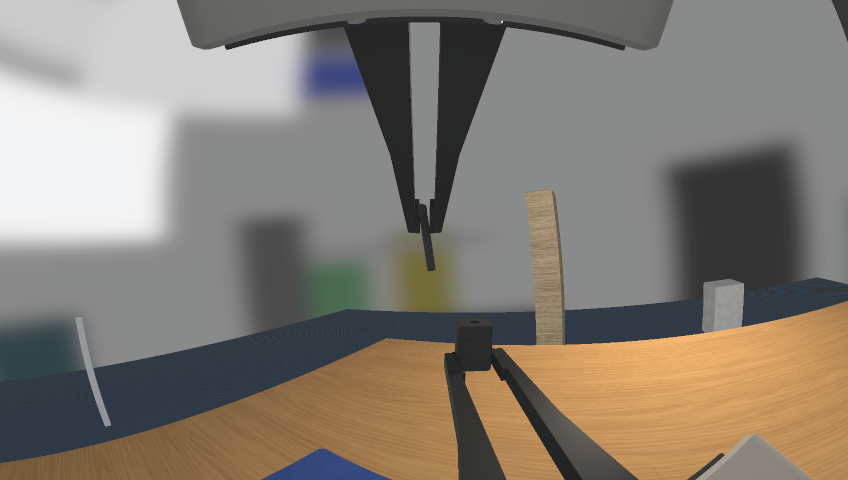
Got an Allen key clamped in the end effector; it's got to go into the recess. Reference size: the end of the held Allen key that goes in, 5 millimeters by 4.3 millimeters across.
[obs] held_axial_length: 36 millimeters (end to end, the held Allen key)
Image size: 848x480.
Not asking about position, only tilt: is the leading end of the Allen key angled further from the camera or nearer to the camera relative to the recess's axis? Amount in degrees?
further, 8°
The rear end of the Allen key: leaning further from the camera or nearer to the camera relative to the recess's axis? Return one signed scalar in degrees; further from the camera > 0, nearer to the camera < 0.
-8
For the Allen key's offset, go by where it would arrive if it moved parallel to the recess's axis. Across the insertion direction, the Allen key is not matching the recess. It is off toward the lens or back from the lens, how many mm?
Back from the lens, 12.6 mm.
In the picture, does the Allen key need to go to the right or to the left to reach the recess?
It needs to go to the right.
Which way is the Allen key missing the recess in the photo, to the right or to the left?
It's missing it to the left.
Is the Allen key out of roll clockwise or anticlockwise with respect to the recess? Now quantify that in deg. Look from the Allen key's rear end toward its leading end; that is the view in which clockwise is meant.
Hard to tell from this view: somewhere between 8° clockwise and 43° anticlockwise. I'd look again from closer, or from another side.
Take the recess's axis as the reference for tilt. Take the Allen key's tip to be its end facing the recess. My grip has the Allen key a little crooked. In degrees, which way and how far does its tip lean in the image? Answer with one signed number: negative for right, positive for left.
-9°
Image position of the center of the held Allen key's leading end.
(431, 270)
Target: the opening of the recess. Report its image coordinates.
(473, 321)
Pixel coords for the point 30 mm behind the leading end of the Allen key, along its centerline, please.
(423, 215)
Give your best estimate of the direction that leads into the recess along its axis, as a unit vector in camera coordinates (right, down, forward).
[-0.01, 1.00, -0.02]
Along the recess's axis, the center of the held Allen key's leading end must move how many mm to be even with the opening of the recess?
25.2 mm
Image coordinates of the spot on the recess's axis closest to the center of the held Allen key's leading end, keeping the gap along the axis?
(475, 272)
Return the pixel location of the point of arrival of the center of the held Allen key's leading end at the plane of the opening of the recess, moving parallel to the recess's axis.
(430, 315)
